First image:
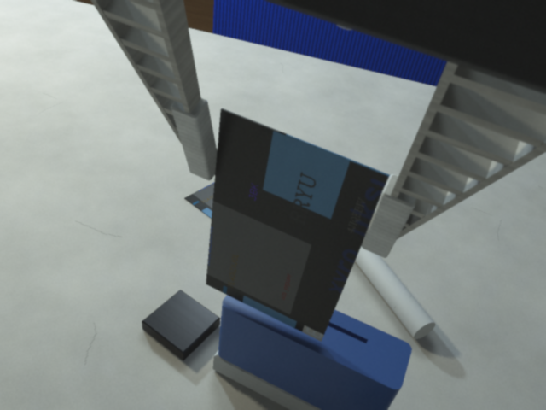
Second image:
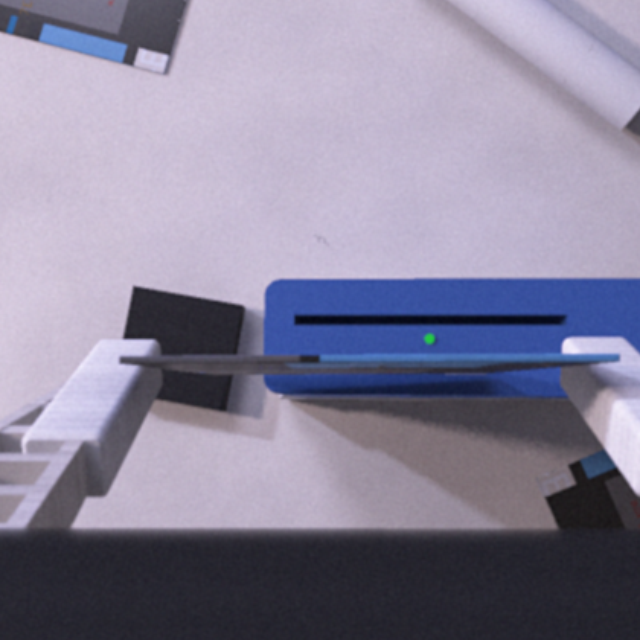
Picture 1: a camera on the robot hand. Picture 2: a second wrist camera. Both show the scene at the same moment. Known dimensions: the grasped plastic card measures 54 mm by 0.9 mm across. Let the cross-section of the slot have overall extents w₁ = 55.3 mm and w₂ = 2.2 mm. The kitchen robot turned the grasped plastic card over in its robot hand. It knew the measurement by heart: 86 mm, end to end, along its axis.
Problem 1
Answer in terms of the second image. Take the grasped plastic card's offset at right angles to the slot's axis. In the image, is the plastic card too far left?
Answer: Yes

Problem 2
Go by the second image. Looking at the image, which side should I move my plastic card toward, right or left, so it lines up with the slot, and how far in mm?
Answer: Right, 16.1 mm

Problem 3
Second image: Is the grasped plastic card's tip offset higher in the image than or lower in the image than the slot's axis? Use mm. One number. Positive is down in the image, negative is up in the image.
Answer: 10.7

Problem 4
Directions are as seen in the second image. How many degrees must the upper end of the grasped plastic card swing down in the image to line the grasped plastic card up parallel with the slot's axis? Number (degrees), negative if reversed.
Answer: -1

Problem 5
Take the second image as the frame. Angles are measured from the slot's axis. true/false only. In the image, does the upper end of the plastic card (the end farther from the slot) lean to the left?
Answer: false
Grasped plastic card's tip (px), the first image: (262, 311)
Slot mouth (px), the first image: (306, 313)
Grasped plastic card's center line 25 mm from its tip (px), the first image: (271, 273)
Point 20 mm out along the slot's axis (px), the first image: (314, 283)
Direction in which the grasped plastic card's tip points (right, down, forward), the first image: [-0.16, 0.72, 0.68]
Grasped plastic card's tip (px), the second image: (350, 372)
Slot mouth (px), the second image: (429, 319)
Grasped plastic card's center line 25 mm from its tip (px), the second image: (353, 369)
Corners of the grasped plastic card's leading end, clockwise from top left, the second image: (223, 370), (478, 369), (478, 373), (223, 374)
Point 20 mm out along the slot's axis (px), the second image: (436, 309)
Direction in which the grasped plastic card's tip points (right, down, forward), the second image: [0.03, 0.06, 1.00]
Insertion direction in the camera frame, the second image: [0.07, 0.08, 0.99]
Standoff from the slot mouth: 2.6 mm
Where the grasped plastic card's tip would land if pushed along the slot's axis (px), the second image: (350, 372)
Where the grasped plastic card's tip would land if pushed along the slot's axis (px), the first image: (261, 315)

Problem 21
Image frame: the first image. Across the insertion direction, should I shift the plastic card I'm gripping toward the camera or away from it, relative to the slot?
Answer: I should shift it away from the camera.

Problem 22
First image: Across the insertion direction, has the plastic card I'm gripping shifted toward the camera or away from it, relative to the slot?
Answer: It has shifted toward the camera.

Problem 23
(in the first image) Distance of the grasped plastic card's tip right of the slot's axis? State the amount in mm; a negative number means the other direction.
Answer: -18.2

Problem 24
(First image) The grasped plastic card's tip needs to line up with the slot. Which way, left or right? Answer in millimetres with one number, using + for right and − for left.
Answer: 18.2
